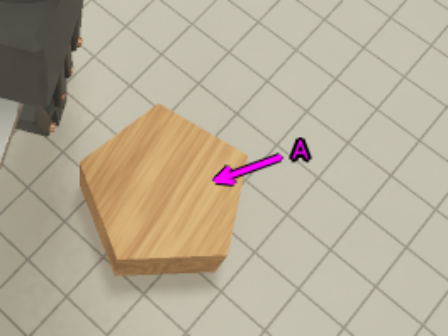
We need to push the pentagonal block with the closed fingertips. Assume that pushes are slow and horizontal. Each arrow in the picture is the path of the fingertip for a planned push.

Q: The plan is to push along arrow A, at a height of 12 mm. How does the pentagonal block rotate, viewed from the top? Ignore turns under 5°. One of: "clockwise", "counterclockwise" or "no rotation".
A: no rotation

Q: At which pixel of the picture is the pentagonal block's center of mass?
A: (162, 196)

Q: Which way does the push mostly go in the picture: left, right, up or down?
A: left
